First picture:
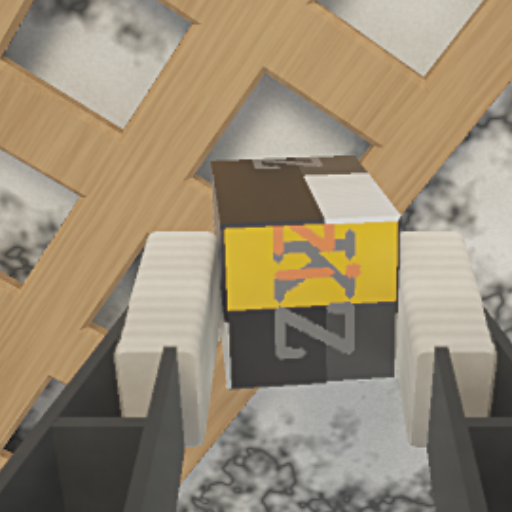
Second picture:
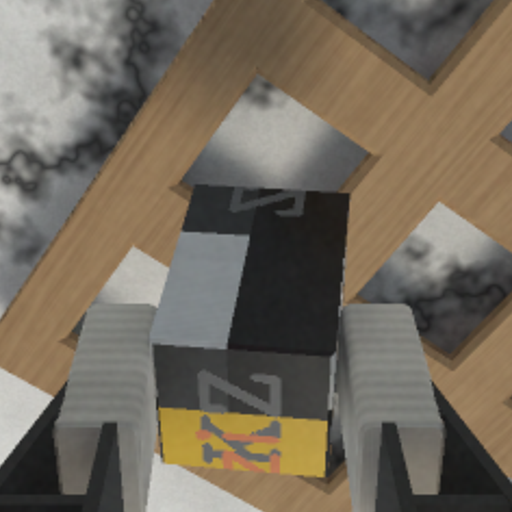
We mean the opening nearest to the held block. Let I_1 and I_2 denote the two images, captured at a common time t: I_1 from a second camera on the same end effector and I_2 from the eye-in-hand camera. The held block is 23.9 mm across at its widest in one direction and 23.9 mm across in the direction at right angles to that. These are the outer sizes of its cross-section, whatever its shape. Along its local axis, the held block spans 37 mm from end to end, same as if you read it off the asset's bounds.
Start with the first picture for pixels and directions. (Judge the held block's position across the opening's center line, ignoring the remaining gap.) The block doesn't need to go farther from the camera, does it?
Yes, it does.
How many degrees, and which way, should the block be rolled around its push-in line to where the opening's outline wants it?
35.2° clockwise.
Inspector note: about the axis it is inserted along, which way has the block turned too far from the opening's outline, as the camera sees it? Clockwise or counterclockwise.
counterclockwise
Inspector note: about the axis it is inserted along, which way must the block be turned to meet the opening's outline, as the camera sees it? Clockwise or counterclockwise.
clockwise
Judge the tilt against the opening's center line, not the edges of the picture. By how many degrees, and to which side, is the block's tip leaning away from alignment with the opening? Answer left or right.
5.7 degrees, left
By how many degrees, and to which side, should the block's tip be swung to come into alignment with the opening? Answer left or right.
5.7 degrees, right
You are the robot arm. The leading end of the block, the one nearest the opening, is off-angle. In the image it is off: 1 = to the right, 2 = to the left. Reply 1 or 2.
2
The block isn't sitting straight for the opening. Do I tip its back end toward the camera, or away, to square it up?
Away
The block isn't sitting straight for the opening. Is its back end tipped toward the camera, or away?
Toward
